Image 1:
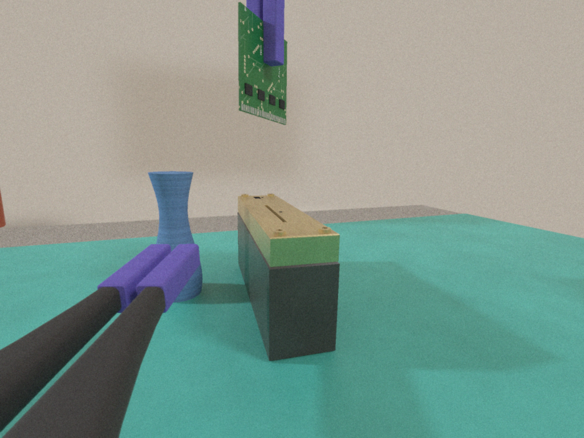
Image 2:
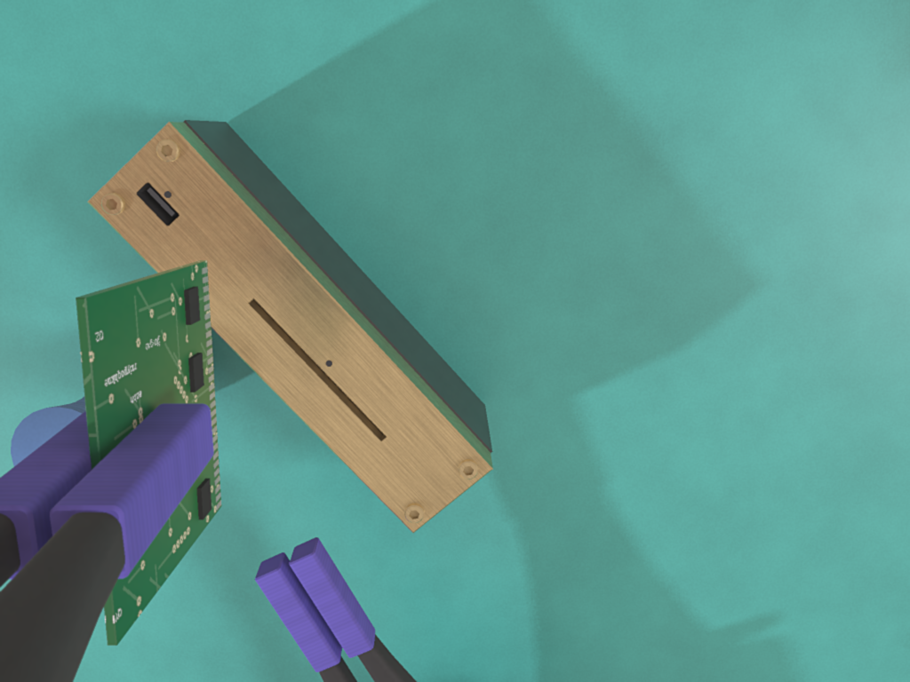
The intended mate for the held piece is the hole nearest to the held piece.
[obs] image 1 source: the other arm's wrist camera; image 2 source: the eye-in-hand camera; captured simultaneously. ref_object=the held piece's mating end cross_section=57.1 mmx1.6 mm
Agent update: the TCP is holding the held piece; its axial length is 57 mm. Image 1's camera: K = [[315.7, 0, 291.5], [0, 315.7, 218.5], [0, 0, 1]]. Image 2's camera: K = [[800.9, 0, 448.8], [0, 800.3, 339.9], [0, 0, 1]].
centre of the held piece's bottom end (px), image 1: [265, 118]
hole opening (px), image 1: [274, 212]
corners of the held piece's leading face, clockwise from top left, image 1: [239, 110], [241, 110], [285, 124], [283, 124]
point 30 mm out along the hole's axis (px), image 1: [274, 164]
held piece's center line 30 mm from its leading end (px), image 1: [265, 70]
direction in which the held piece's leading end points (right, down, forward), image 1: [-0.02, 0.99, 0.14]
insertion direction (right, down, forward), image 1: [-0.02, 0.98, 0.21]
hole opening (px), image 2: [319, 372]
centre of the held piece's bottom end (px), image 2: [211, 387]
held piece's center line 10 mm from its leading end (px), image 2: [196, 398]
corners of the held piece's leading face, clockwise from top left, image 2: [200, 264], [207, 264], [221, 502], [214, 502]
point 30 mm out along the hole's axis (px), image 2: [302, 405]
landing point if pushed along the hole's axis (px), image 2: [266, 326]
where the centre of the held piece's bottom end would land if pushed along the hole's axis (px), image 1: [265, 207]
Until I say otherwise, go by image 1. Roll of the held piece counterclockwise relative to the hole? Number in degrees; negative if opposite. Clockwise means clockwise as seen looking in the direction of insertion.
-41.2
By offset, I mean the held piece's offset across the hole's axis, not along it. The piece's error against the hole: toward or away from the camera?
Away
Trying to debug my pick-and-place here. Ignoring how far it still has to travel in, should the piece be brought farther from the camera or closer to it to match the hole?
Closer
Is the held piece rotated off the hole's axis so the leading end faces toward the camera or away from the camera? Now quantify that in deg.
toward, 3.7°
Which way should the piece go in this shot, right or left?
It should go right.
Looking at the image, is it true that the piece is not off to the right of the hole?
Yes
